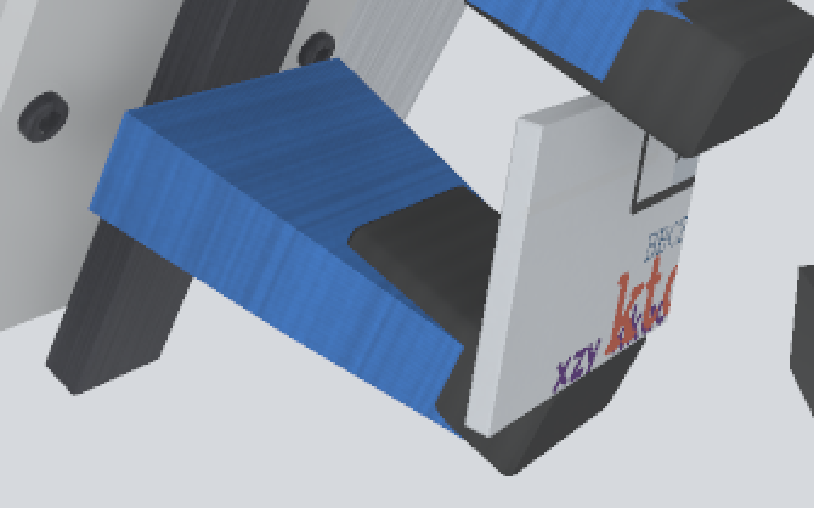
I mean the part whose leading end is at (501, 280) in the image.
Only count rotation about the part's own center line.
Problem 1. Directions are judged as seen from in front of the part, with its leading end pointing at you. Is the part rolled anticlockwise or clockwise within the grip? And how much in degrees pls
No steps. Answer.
Anticlockwise, 18°

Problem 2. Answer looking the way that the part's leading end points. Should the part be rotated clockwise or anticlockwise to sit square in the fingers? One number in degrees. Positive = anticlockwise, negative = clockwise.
18

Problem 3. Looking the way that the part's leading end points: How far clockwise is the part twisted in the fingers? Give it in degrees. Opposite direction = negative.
18

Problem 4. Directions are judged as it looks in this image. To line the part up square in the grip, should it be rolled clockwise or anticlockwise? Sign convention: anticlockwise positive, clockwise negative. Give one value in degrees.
-18
